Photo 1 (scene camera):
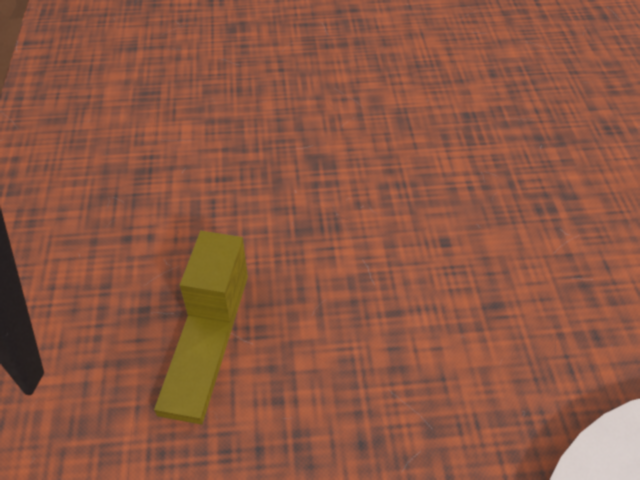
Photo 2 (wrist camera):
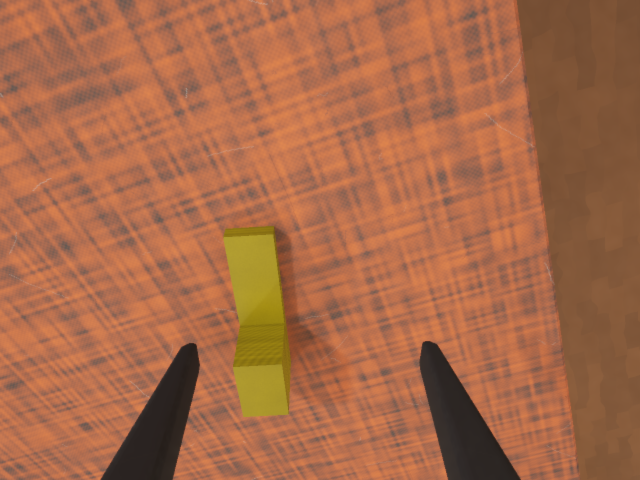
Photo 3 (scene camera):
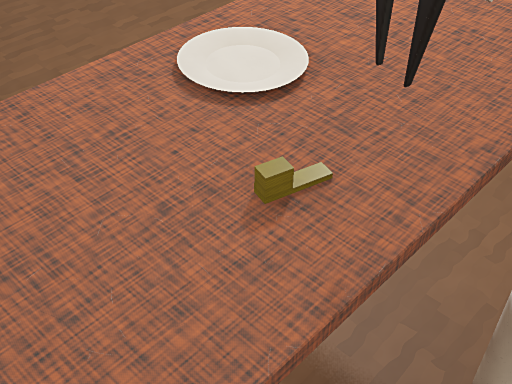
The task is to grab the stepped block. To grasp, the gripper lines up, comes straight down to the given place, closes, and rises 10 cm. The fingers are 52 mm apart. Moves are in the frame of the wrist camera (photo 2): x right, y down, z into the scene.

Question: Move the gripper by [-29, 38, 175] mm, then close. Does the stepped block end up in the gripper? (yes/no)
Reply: yes

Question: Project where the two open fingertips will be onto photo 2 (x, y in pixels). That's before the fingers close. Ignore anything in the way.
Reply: [220, 351] and [310, 350]

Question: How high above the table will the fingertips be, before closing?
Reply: 24 mm

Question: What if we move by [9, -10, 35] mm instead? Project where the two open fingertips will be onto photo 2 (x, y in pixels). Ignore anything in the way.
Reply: [256, 296] and [426, 295]
